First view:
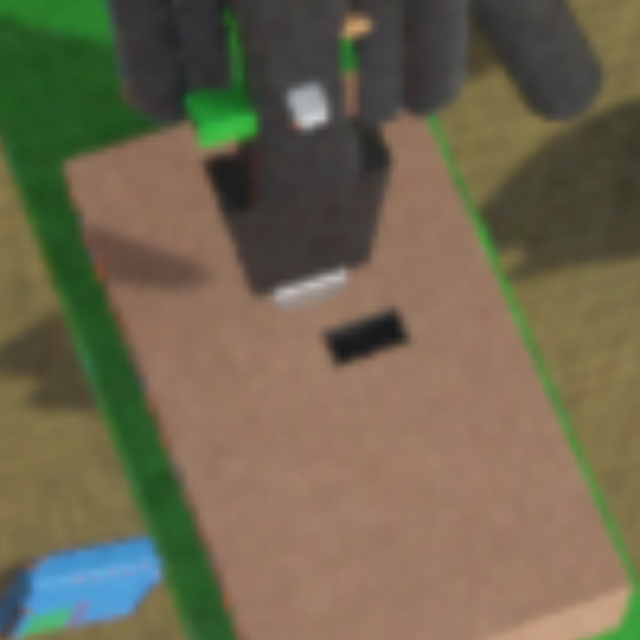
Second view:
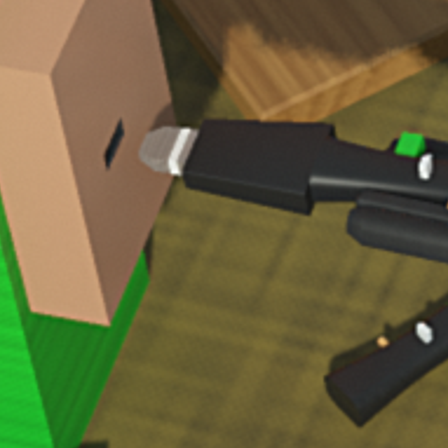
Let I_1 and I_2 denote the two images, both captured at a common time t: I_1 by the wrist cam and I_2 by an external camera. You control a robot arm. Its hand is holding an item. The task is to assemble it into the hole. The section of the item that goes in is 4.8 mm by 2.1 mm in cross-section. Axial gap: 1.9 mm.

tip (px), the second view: (143, 146)
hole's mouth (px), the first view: (365, 336)
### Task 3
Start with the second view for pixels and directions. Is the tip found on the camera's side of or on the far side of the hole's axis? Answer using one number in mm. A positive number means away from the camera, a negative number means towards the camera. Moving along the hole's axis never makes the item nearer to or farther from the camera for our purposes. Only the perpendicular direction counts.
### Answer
4.5
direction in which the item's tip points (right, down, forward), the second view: [-0.96, -0.11, 0.24]
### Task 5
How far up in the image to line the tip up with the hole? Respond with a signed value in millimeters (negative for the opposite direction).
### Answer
-0.3
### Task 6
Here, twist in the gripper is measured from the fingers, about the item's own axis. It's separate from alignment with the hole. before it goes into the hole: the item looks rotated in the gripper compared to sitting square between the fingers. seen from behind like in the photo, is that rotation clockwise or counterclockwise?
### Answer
counterclockwise
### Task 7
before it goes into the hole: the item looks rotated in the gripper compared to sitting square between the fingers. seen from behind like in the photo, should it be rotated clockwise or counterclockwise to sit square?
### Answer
clockwise
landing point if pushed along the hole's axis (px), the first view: (307, 308)
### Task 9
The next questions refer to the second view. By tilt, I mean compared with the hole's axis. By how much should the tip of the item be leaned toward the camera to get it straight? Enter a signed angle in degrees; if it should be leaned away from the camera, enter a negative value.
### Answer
1.8°
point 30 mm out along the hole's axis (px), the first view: (363, 116)
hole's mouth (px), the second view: (114, 144)
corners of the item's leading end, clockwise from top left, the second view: (146, 133), (148, 140), (140, 159), (138, 152)
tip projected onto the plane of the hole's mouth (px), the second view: (127, 143)
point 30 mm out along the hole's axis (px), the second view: (374, 189)
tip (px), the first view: (307, 296)
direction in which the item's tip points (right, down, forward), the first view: [-0.09, 0.26, 0.96]
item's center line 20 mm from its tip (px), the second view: (314, 168)
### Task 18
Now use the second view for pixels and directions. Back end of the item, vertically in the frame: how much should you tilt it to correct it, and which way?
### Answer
2.5°, down
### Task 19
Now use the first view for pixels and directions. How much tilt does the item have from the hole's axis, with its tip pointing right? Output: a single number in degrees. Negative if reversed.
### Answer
-0.1
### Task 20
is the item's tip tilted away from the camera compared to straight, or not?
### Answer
yes
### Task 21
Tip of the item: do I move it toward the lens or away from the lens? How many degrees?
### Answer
Toward the lens, 3.0°
